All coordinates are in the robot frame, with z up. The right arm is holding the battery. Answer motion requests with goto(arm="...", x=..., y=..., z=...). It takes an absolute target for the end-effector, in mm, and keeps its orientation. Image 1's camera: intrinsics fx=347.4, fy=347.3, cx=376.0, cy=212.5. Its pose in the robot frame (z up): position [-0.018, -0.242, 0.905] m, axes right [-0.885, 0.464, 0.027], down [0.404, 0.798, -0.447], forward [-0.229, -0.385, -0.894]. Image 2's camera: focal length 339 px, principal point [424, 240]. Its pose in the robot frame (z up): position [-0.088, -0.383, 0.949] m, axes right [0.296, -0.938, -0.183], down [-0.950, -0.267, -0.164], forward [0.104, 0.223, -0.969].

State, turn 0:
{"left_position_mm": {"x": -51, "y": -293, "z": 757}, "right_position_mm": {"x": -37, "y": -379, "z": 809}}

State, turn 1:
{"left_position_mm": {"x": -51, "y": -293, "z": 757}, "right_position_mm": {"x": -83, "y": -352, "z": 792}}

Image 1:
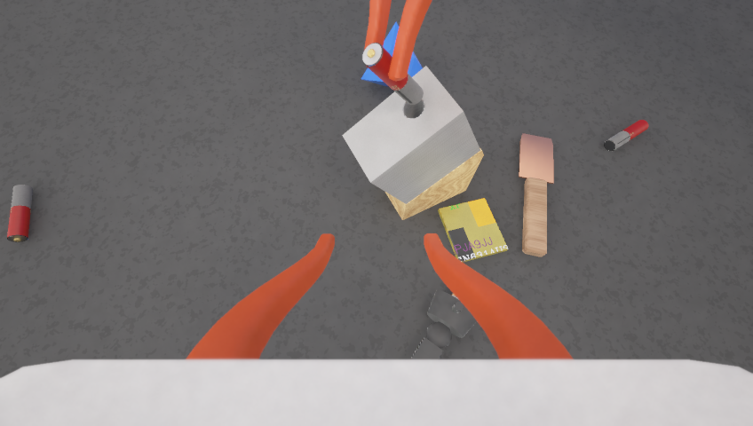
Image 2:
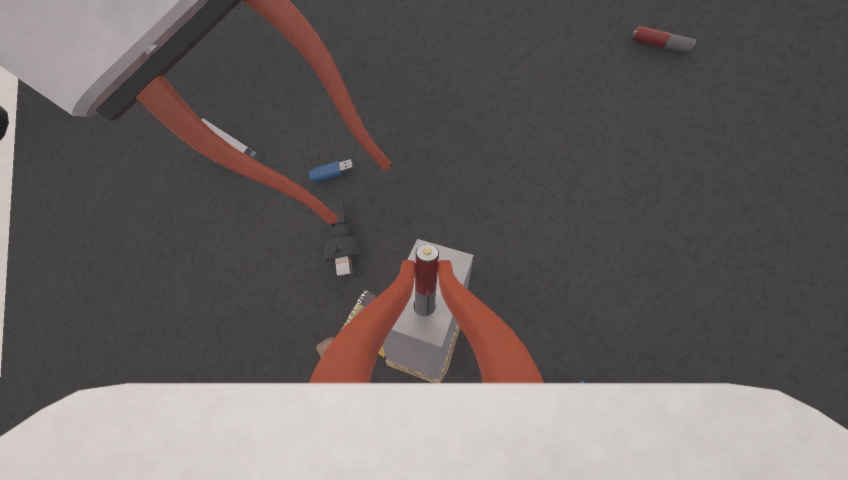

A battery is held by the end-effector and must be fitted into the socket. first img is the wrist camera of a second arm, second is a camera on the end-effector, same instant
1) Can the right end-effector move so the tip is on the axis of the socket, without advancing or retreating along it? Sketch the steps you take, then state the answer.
Now at {"x": -83, "y": -352, "z": 792}
Move by {"x": 4, "y": 2, "z": -2}
x: -83 + 4 = -79
y: -352 + 2 = -350
z: 792 - 2 = 790
Answer: goto(arm="right", x=-79, y=-350, z=790)

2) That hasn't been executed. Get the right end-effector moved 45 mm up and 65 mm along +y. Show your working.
Now at {"x": -83, "y": -352, "z": 792}
Move by {"x": 0, "y": 65, "z": 45}
x: -83 + 0 = -83
y: -352 + 65 = -287
z: 792 + 45 = 837
Answer: goto(arm="right", x=-83, y=-287, z=837)
